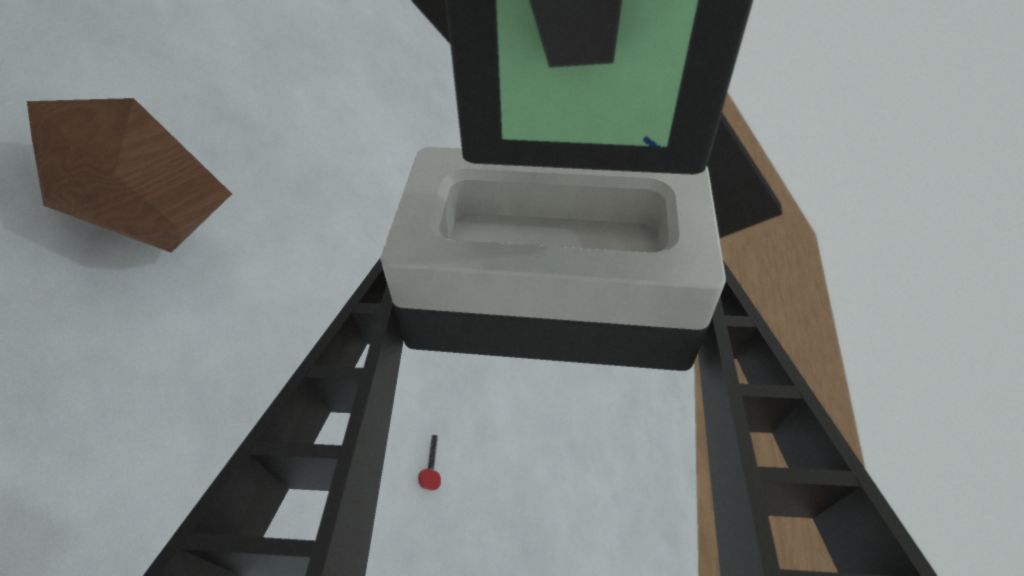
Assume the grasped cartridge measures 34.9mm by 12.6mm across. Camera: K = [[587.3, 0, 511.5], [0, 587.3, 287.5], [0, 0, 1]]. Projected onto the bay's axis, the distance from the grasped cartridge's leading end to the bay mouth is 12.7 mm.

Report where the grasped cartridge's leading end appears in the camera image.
(582, 145)

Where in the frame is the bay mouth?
(554, 207)

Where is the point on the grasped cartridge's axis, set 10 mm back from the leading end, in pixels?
(587, 84)

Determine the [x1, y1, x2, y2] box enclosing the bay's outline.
[434, 172, 671, 247]

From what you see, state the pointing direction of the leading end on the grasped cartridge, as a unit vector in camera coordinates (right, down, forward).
[0.02, 0.65, 0.76]

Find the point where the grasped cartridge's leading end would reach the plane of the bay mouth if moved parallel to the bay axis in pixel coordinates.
(577, 208)

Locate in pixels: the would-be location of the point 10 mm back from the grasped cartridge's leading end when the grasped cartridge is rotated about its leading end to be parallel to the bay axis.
(587, 84)

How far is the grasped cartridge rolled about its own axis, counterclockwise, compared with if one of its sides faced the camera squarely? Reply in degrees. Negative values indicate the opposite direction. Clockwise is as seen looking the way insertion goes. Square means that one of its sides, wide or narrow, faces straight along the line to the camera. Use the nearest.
+1

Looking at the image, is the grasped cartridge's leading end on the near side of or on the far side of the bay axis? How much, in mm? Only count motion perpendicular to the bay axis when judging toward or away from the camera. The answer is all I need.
0.0 mm
